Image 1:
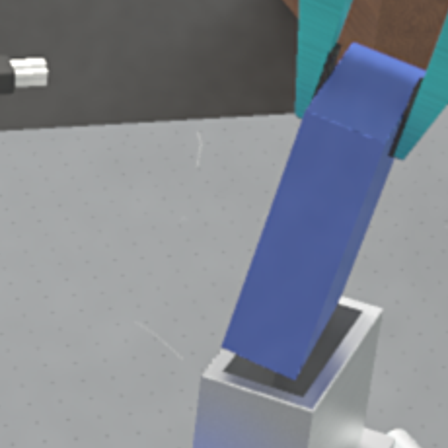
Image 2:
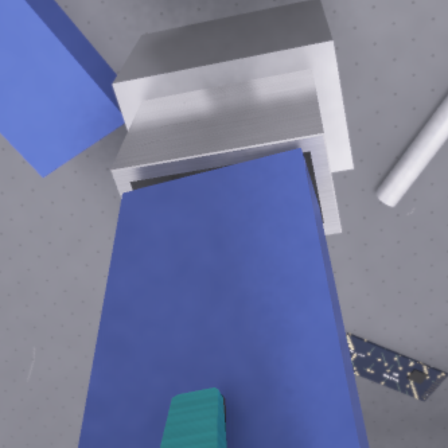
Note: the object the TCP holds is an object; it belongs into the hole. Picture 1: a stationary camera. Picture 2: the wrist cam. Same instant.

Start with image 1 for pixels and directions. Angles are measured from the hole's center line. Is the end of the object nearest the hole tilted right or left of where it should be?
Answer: left
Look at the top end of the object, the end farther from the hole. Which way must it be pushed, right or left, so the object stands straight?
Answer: Left
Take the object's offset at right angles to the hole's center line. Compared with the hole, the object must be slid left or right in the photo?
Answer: Right
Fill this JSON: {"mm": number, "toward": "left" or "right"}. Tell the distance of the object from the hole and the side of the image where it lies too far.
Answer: {"mm": 4.0, "toward": "left"}
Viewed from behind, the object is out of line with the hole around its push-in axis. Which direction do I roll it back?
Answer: Clockwise
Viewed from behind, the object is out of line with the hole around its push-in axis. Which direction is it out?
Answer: Counterclockwise
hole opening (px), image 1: [294, 340]
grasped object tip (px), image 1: [282, 322]
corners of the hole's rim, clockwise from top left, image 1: [286, 287], [363, 310], [303, 397], [222, 371]
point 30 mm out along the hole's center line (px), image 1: [308, 246]
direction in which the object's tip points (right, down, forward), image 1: [-0.22, 0.84, 0.50]
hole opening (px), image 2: [227, 202]
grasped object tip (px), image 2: [222, 199]
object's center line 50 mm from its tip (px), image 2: [225, 371]
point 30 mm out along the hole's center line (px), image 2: [220, 274]
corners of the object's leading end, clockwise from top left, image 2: [122, 192], [301, 146], [319, 206], [152, 246]
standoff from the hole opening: 4.6 mm
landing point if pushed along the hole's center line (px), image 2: [223, 190]
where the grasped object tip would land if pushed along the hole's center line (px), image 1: [280, 336]
